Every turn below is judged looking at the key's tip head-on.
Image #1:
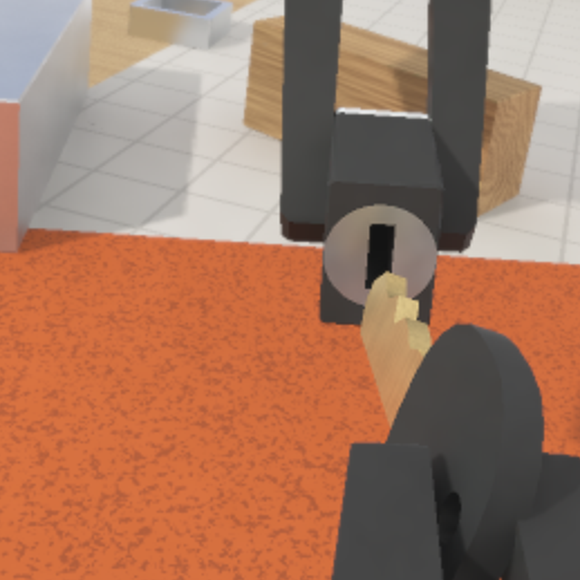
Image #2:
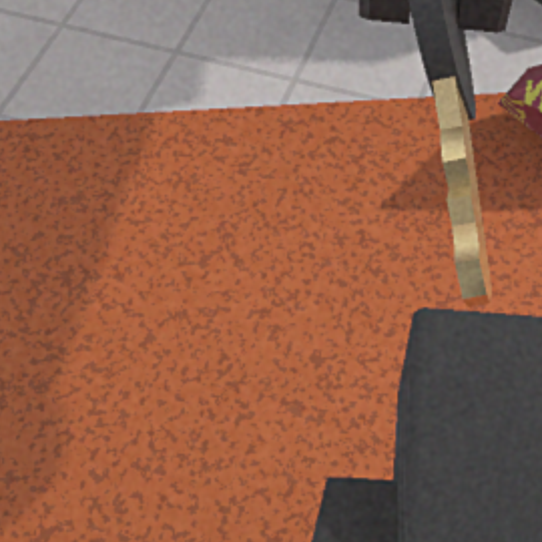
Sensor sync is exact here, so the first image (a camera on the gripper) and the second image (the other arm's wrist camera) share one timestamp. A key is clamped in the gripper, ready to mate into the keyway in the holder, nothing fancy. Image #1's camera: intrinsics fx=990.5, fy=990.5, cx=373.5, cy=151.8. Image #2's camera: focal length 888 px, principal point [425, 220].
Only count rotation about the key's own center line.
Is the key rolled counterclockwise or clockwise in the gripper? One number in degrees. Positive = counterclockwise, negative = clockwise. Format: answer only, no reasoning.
18
